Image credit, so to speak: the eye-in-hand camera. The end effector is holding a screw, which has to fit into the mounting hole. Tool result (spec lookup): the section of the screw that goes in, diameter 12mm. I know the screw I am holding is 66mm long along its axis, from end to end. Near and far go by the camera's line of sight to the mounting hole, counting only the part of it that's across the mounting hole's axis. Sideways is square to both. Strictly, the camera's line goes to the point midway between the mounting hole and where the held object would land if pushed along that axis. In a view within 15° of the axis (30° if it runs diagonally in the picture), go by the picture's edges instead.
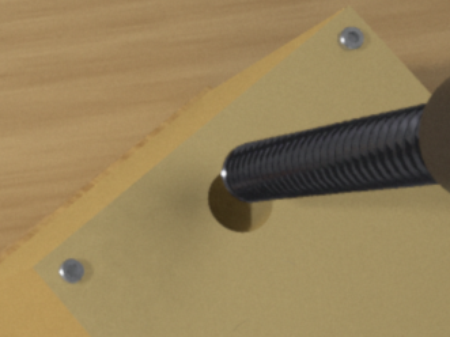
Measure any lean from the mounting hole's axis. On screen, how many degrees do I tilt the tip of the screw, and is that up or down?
7°, down
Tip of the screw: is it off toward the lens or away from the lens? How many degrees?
Away from the lens, 3°
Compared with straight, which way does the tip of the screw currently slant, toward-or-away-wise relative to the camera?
Away from the camera
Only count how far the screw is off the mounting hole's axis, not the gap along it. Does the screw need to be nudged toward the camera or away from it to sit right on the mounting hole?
Away from it
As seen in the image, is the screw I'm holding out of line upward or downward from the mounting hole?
upward
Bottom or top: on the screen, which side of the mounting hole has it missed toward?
top
